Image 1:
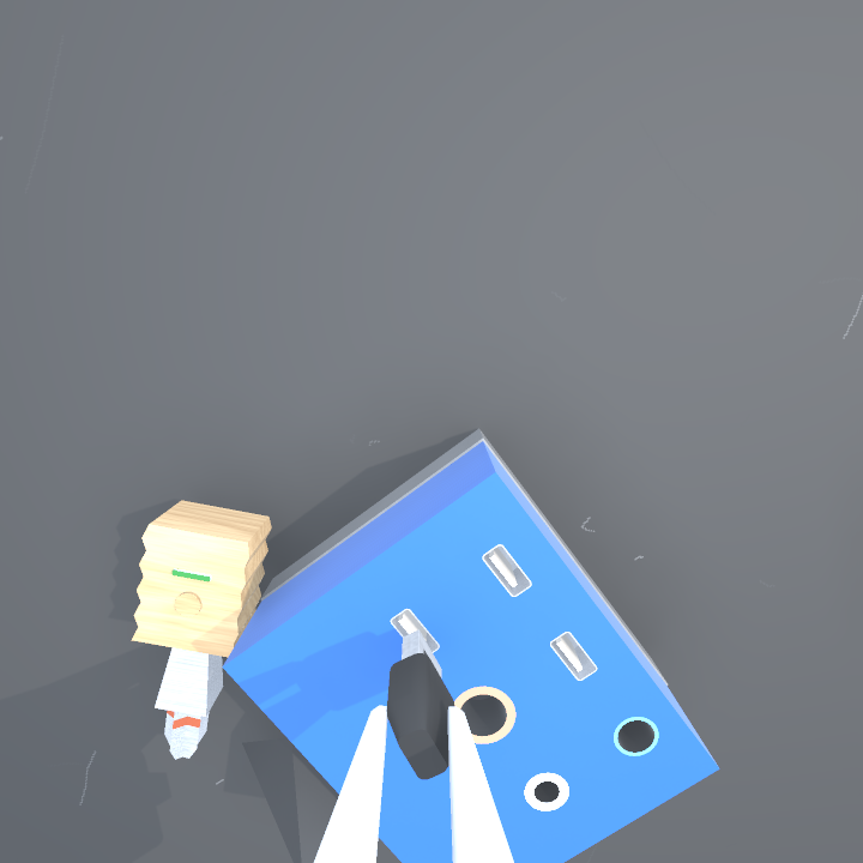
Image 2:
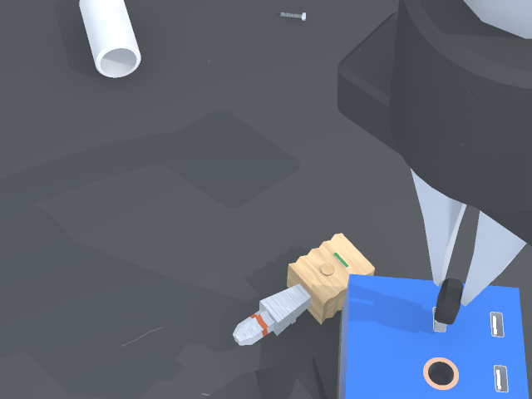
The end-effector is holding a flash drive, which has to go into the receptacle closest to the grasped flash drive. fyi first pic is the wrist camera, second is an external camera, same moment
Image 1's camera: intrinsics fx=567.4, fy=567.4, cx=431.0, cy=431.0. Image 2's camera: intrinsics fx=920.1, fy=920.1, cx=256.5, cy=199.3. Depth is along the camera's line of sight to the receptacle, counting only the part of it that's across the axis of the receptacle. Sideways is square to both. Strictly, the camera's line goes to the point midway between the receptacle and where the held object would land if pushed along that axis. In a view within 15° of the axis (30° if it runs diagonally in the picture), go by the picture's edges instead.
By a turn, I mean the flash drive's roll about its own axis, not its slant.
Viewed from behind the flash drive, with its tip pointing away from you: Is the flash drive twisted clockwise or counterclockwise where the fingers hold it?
counterclockwise
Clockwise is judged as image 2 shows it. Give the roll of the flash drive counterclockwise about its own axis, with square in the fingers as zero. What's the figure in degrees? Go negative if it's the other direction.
28
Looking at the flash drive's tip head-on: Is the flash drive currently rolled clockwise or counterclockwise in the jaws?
clockwise
